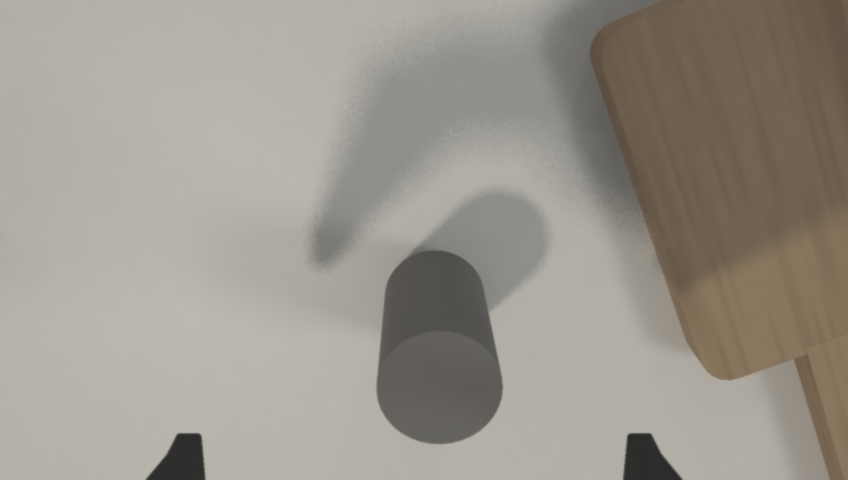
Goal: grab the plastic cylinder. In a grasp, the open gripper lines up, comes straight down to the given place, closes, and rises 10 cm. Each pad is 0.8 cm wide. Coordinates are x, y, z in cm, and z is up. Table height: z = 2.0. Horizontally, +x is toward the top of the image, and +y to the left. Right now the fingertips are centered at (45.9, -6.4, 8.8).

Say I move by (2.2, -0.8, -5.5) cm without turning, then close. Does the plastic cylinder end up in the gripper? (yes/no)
no
